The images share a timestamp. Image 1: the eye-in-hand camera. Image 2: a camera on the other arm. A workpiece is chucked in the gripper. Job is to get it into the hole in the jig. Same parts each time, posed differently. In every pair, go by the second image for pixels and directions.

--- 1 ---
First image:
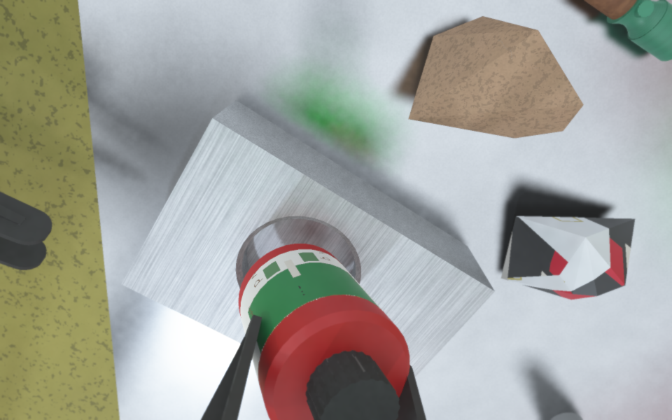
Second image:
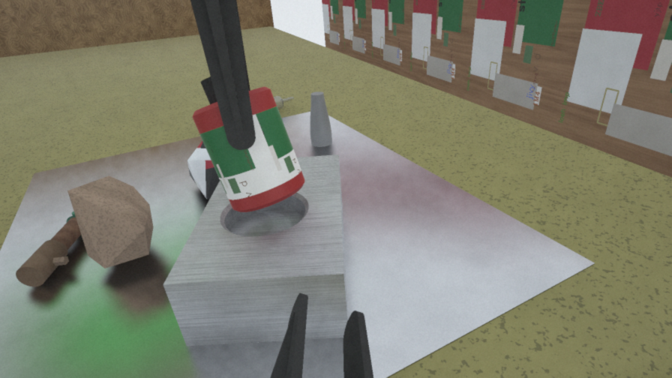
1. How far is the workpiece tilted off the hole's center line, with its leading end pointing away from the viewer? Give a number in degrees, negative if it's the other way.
-16

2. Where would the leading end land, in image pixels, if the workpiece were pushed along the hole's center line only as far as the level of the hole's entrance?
(272, 209)

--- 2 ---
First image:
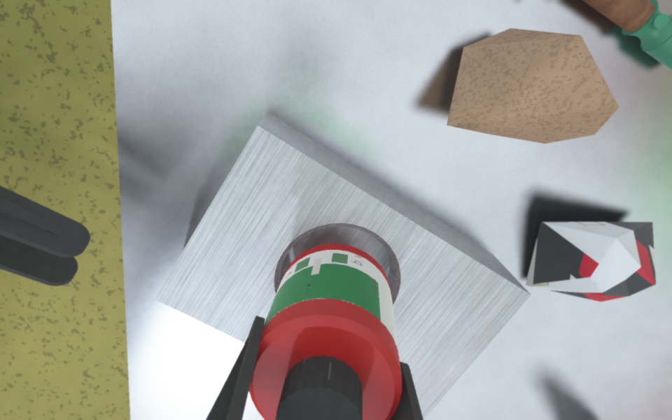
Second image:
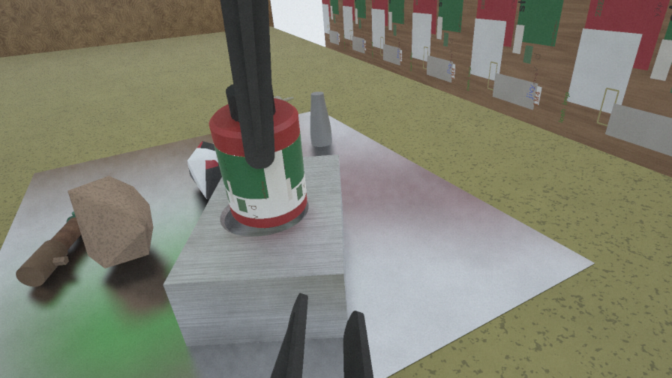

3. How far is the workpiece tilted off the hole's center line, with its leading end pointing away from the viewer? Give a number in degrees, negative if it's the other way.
7

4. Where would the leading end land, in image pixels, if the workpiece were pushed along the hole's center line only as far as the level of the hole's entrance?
(270, 209)

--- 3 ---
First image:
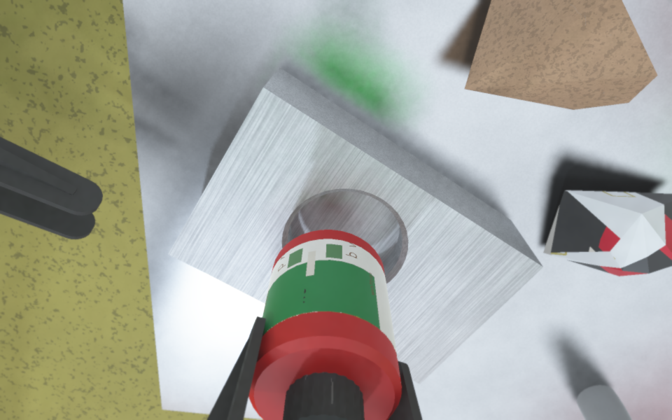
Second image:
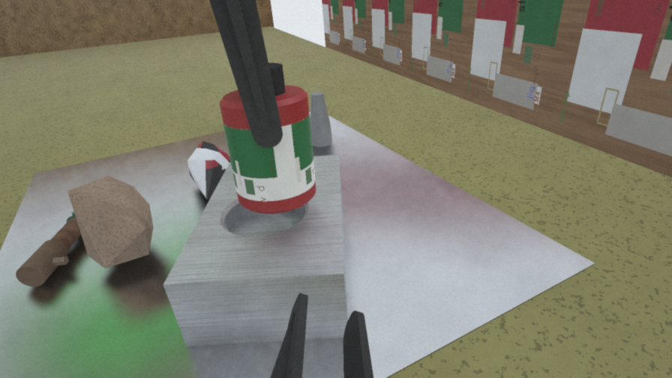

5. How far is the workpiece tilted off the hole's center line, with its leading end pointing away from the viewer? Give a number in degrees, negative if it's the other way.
-2

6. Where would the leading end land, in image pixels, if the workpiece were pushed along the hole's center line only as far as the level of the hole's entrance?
(280, 210)

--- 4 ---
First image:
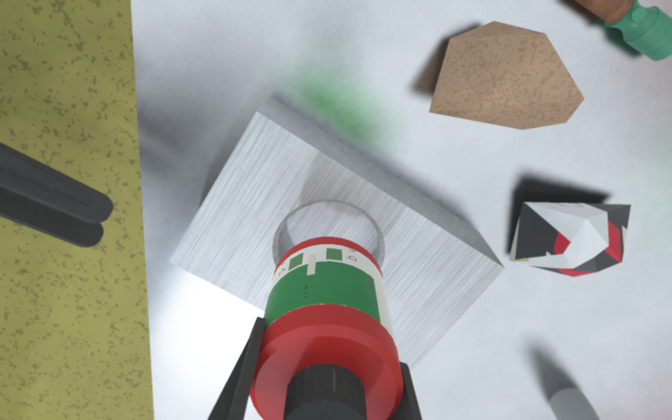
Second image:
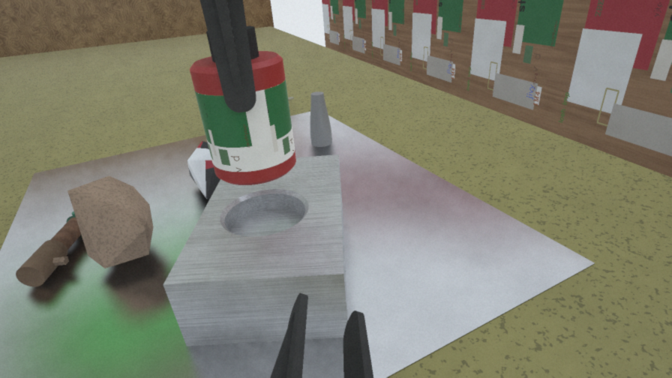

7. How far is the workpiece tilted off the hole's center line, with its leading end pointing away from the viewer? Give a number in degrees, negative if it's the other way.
0

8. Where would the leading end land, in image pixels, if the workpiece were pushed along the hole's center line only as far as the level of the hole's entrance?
(264, 210)
